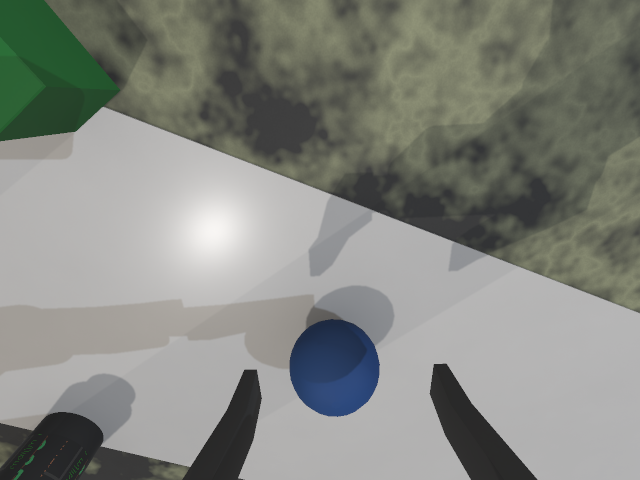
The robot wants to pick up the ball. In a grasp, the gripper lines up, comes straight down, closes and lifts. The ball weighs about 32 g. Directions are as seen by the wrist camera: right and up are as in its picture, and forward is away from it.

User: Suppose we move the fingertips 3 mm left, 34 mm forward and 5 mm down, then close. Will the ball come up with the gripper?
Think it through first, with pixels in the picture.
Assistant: Open fingertips: [267, 363] and [401, 358]
Their height above the table: 28 mm
Way in: clear.
The fingers overlap it by 18 mm from their tips.
Width at the pads: 45 mm
Once gripped, the pads press on it about 10° from head-on.
Weight: about 32 g
Center of mass: [334, 365], 8 mm horizontally from the middle of where it's gripped
The pads can hold that.
Answer: Yes
